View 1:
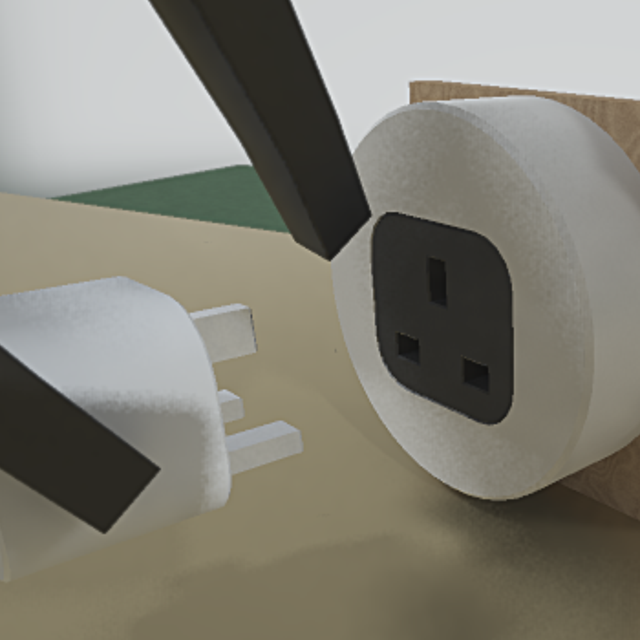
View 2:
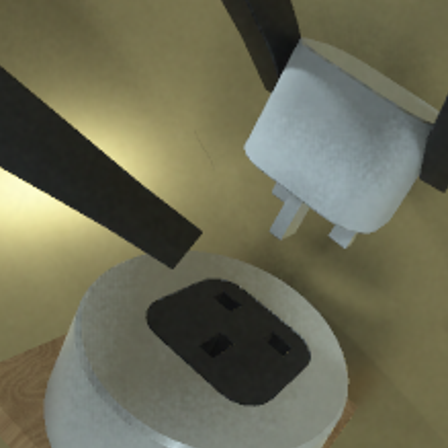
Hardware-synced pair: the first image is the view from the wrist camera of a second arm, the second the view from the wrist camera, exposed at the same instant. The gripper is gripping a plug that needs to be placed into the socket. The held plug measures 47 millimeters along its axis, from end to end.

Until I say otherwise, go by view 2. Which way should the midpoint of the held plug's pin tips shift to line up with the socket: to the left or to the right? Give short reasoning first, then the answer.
Tip at [294, 226], socket at [233, 333]
Gap along the axis ≈ 39.8 mm
Pushed straight in, it lands at [238, 335]
Its miss has a component of 5.0 px to the right
Scale that way ≈ 3.35 px/mm
Offset = 5.0 / 3.35 = 1.5 mm
Final answer: Left
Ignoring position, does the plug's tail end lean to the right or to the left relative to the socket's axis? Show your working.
Tip at [294, 226]
30 mm back along its center line: [347, 136]
If it were straight, that would be at [343, 134]
The difference has a component of 4.8 px to the right
At about 3.79 px/mm, that's 4.8 / 3.79 = 1.3 mm
Its tail end leans asin(1.3 / 30) = 2° that way, so its tip points to the left
Final answer: Right
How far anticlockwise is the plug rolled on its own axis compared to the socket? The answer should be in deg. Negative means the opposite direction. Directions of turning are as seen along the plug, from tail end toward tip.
3
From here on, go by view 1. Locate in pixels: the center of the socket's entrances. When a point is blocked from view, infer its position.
[437, 317]
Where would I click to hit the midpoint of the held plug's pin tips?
[256, 368]
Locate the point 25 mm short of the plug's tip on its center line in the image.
[107, 406]
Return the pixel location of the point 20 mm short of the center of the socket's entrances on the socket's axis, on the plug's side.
[355, 340]
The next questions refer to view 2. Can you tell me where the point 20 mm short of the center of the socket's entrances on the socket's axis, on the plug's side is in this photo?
[261, 280]
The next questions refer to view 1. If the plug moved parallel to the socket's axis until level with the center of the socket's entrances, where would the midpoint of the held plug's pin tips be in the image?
[433, 319]
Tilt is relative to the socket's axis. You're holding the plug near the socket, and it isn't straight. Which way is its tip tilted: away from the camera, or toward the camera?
toward
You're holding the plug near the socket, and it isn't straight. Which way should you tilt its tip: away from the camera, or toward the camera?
away
